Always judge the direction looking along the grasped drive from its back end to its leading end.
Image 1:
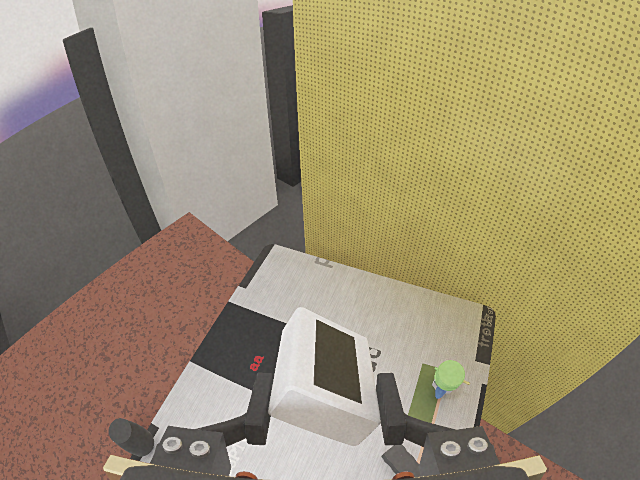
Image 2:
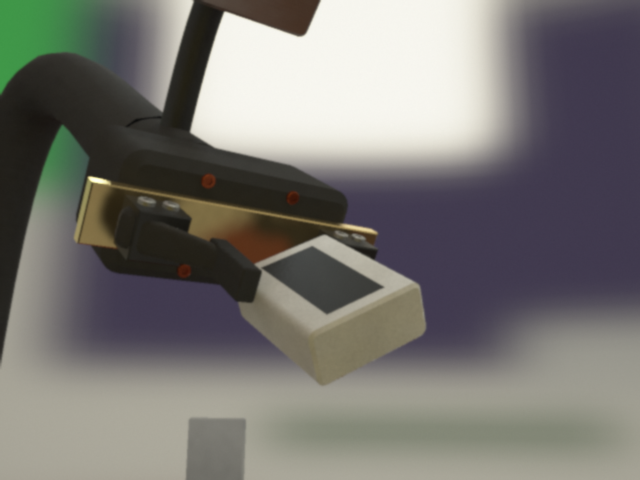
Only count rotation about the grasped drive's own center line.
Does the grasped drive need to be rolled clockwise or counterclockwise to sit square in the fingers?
Counterclockwise
